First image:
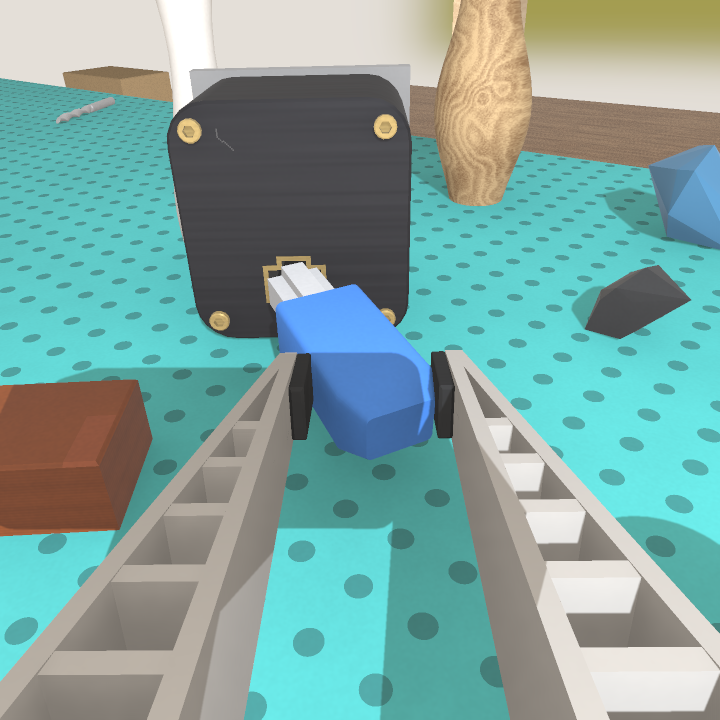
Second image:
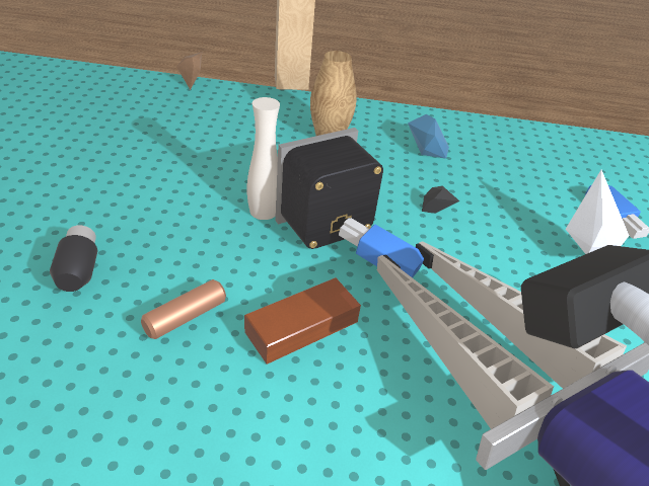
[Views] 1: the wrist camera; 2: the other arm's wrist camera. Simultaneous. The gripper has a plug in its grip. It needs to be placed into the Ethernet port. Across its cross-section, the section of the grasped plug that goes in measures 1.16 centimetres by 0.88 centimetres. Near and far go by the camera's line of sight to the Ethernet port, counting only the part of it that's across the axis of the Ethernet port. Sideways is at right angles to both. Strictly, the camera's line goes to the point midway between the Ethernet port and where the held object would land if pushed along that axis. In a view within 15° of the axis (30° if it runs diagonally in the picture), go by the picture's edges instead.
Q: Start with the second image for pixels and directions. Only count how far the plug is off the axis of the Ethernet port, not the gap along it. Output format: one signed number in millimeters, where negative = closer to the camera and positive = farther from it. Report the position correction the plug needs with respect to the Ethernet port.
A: 1.4
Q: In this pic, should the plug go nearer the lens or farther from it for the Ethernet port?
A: Farther
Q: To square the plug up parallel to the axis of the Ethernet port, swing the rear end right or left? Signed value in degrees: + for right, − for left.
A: -17
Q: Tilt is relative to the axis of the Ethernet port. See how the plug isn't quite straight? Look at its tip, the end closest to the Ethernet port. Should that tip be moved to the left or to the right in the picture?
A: Right
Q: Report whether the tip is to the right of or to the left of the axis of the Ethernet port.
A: Right
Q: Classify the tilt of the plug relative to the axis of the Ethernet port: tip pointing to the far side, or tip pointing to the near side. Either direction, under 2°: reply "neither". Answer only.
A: Near side
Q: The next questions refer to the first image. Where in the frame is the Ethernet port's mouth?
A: (295, 284)
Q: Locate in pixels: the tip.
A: (292, 285)
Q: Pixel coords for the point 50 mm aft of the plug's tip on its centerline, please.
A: (397, 425)
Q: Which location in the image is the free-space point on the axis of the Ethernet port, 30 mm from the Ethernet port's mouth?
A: (280, 350)
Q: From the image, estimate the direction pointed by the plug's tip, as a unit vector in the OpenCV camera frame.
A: [-0.43, -0.56, 0.71]
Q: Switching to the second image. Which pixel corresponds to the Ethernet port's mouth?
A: (340, 224)
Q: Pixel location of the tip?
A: (344, 226)
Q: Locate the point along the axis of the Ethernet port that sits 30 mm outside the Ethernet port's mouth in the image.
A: (367, 254)
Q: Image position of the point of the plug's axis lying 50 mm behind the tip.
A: (415, 268)
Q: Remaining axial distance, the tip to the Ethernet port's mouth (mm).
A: 4.1 mm
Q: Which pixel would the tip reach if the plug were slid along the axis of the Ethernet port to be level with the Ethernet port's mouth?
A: (340, 222)
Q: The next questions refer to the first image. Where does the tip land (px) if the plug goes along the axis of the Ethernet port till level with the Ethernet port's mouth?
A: (294, 277)
